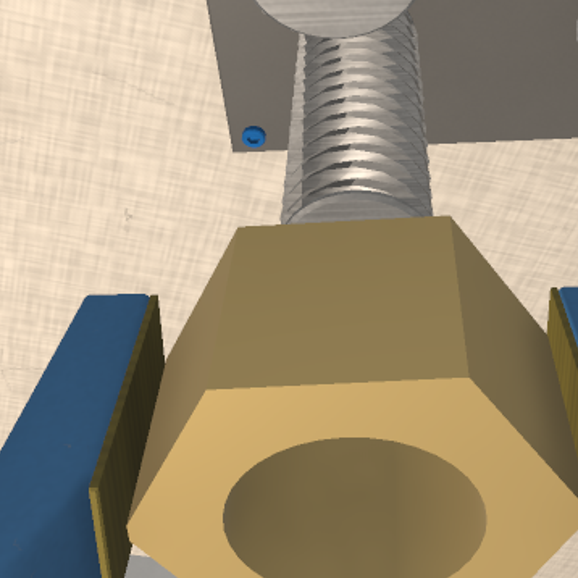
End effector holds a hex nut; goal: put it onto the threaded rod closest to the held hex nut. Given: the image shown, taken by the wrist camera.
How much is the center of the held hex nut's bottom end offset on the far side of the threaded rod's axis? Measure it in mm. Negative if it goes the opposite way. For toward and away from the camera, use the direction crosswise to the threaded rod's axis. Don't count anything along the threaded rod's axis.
-13.4

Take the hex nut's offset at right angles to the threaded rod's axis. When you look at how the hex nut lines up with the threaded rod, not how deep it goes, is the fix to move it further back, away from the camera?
Yes

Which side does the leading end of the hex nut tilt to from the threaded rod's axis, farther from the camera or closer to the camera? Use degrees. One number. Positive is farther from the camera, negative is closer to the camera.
+5

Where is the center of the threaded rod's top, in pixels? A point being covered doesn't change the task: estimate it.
[357, 252]

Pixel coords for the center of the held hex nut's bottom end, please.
[357, 349]

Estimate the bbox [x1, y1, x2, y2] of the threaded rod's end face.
[283, 199, 430, 301]

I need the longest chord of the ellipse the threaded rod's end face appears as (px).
147 px

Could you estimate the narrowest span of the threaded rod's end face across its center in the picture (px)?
101 px

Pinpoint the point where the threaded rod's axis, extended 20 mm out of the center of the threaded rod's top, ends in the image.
[356, 373]

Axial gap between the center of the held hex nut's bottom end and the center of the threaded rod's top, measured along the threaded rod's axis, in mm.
26.1 mm

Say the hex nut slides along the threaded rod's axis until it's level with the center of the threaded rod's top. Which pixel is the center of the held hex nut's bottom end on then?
[358, 186]

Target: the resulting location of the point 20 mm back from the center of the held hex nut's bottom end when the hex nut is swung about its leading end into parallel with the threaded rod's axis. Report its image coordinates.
[356, 531]
